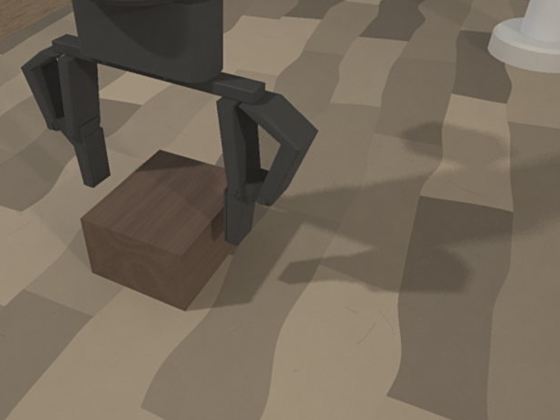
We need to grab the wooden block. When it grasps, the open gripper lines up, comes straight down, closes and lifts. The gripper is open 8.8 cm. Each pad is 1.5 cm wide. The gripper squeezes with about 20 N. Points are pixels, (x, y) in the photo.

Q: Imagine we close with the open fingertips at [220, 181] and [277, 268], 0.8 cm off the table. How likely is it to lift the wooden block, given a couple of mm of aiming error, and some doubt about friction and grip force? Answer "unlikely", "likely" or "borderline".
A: unlikely
